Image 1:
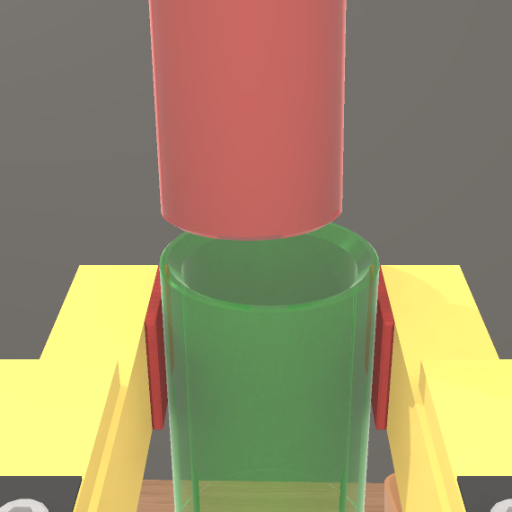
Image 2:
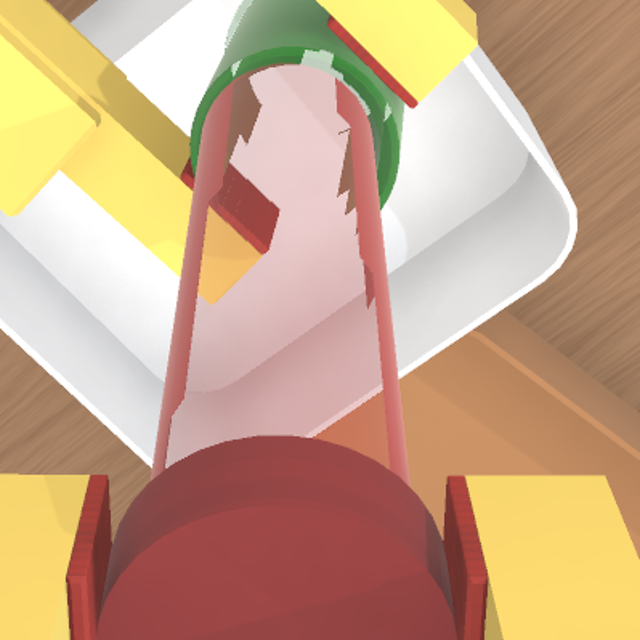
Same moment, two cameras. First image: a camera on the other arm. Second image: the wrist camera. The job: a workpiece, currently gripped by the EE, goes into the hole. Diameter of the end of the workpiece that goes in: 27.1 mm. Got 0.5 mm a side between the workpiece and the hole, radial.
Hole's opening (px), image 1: [269, 256]
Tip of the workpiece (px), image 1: [252, 214]
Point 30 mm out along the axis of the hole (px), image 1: [269, 66]
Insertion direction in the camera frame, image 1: [0.00, 0.89, 0.45]
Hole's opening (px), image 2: [294, 153]
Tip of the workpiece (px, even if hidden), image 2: [286, 145]
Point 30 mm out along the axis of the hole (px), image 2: [276, 216]
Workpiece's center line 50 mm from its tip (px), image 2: [284, 283]
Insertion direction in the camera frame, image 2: [0.08, -0.49, 0.87]
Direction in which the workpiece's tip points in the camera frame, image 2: [0.00, -0.54, 0.84]
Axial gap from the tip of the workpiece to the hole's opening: 8.5 mm
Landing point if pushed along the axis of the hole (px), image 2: [291, 129]
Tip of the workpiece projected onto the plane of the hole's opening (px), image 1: [252, 264]
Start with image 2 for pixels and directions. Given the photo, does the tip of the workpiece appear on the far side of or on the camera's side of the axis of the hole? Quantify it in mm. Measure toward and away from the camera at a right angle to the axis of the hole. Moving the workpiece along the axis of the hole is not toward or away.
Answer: Camera's side, 3.7 mm
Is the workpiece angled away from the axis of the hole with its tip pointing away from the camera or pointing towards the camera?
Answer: Towards
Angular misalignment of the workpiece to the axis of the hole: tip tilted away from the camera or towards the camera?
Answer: Towards
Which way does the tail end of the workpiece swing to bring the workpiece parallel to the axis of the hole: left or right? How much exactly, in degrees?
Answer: Left, 5 degrees
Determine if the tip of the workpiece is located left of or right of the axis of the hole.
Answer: Left
